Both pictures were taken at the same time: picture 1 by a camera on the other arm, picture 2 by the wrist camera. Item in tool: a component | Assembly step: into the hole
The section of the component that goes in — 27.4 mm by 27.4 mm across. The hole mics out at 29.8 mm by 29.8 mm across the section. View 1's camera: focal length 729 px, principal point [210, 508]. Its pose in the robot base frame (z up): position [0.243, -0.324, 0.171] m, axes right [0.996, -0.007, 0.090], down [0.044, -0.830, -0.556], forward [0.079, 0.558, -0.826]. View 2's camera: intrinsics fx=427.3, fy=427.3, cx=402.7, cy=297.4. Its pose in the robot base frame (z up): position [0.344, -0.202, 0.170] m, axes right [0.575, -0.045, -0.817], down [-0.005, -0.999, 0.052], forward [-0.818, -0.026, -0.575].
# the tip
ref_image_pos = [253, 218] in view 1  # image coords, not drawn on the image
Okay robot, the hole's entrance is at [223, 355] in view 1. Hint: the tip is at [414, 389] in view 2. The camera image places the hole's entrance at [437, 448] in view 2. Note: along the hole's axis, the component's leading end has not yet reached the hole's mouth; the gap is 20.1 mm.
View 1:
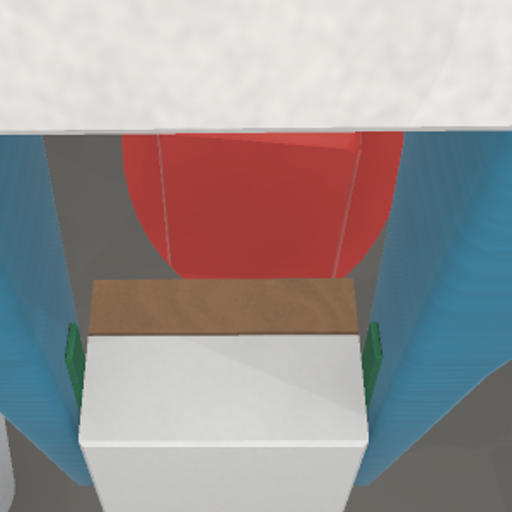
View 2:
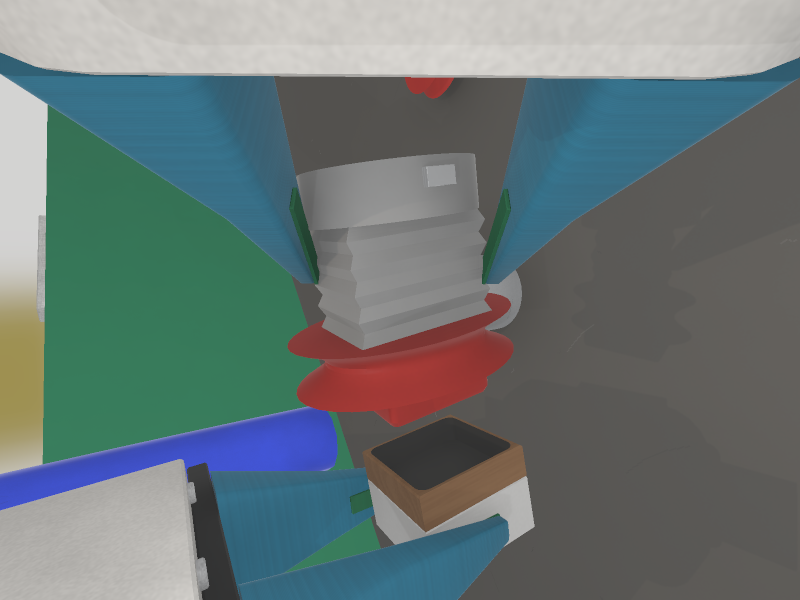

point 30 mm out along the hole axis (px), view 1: [223, 203]
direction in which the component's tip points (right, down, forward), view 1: [-0.13, 0.90, -0.41]
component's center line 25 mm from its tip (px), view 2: [402, 295]
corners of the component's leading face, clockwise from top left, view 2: [347, 389], [427, 361], [487, 389], [395, 428]
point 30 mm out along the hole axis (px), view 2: [419, 344]
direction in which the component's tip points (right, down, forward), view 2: [0.12, 0.97, 0.23]
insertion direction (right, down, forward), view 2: [0.18, 0.98, 0.12]
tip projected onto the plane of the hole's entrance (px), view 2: [427, 462]
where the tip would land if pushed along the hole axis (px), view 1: [255, 327]

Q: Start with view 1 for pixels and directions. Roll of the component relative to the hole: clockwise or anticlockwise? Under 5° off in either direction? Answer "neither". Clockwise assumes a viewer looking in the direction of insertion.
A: neither

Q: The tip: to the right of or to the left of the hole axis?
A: right

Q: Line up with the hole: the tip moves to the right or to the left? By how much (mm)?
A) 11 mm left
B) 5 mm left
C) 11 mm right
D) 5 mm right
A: B

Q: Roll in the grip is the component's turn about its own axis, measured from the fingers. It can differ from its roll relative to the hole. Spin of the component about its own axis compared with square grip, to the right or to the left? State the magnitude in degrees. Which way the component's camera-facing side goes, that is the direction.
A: 31° right

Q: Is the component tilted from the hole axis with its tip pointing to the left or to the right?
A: left

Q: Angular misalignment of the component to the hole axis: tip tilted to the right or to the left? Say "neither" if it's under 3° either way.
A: left

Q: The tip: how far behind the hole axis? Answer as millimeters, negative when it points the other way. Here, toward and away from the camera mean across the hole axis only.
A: -6

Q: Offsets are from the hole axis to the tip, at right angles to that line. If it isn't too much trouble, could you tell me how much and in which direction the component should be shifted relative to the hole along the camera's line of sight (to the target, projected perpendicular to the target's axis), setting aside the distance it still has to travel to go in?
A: 6 mm away from the camera

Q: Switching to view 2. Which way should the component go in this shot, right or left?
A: It should go right.

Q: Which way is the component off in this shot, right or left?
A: It's off to the left.
